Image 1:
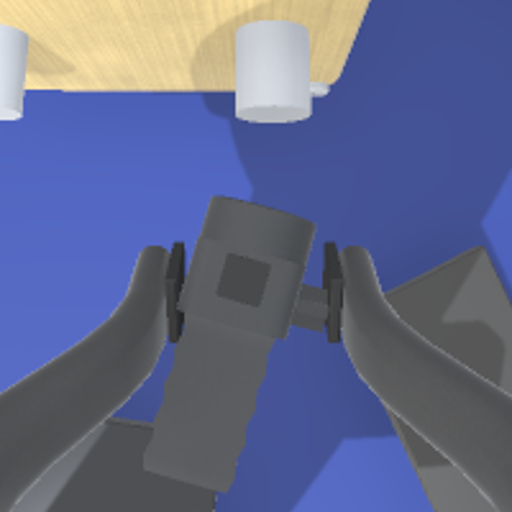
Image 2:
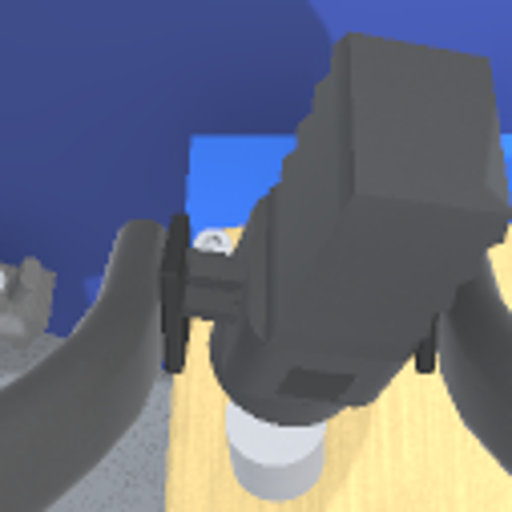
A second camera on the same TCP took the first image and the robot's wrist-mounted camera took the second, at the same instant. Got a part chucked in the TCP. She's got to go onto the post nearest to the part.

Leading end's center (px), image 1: (264, 210)
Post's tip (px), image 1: (273, 114)
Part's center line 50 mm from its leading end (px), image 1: (190, 466)
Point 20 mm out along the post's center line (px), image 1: (273, 221)
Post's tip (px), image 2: (275, 419)
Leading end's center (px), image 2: (286, 355)
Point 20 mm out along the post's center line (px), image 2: (272, 358)
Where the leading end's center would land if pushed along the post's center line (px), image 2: (287, 409)
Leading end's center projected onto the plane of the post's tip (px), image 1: (263, 116)

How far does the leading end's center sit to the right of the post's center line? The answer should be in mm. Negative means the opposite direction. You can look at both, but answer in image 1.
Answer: -1.8

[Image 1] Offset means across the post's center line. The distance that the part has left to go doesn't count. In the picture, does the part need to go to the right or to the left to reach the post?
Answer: It needs to go to the right.

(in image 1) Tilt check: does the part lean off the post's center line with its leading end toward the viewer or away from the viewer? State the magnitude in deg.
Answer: 0°

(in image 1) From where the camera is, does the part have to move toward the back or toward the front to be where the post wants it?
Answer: front

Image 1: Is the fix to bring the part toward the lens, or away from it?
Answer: Toward the lens, 1.6 mm.
